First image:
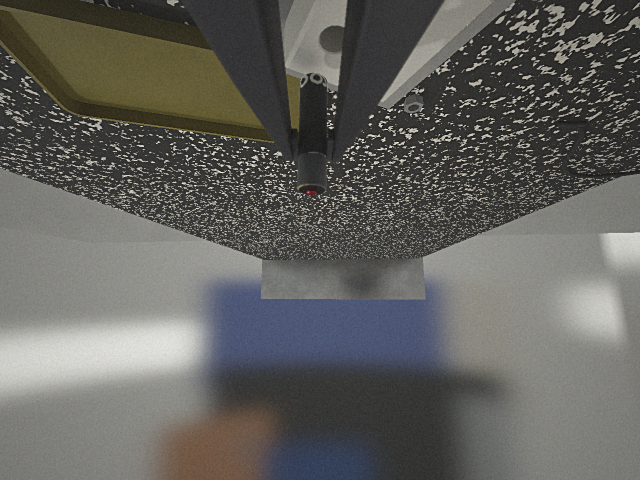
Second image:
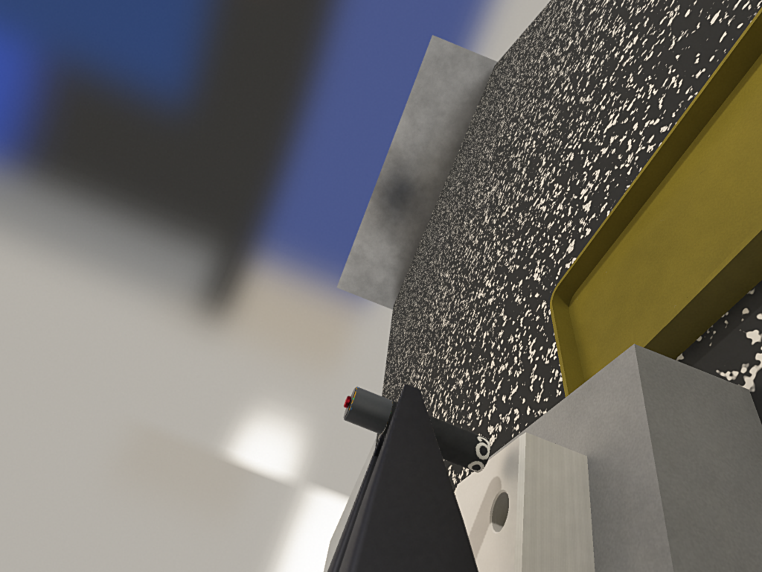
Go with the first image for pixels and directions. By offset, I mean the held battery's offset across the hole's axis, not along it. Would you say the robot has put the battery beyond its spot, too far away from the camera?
Yes
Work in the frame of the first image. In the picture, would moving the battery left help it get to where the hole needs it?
No
